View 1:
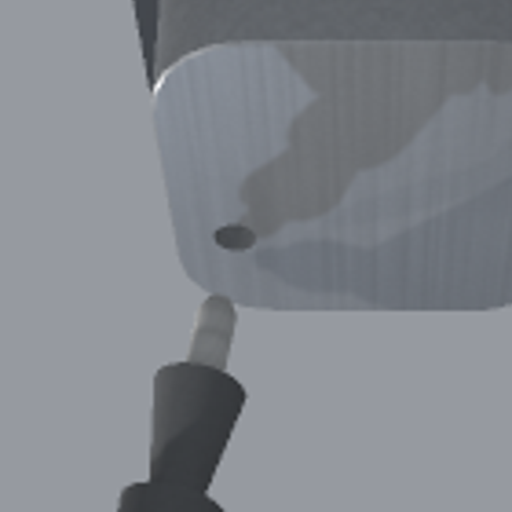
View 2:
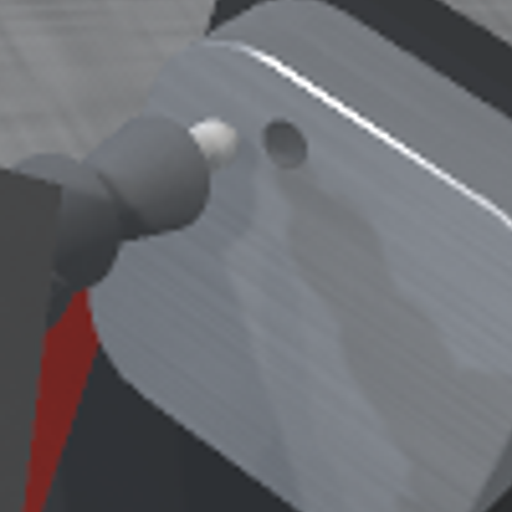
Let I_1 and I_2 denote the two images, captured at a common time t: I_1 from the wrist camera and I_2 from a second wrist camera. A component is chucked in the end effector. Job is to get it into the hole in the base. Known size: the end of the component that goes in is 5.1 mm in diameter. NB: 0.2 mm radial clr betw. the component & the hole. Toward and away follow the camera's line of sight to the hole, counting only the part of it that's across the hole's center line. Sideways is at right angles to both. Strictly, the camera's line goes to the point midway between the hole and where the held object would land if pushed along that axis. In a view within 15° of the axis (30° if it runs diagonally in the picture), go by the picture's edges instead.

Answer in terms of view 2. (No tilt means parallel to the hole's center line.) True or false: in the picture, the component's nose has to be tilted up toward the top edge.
True
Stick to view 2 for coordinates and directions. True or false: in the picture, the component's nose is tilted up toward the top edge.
False
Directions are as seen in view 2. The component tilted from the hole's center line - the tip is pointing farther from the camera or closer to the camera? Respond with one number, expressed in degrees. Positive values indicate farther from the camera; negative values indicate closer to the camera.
7.3
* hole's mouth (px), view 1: (235, 237)
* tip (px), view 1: (220, 300)
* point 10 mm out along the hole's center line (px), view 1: (231, 306)
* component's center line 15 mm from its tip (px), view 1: (196, 403)
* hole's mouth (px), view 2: (284, 144)
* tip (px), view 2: (226, 139)
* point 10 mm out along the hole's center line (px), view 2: (230, 181)
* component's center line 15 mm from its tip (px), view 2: (146, 179)
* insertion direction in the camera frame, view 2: [0.58, -0.41, 0.70]
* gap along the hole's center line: 7.1 mm
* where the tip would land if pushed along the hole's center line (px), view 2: (265, 114)
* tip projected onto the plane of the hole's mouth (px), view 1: (223, 252)
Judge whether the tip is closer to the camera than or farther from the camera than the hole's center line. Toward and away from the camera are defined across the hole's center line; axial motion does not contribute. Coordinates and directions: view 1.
farther
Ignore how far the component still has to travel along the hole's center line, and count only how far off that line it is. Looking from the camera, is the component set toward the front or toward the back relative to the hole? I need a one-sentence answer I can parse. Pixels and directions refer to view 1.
It is set toward the back.
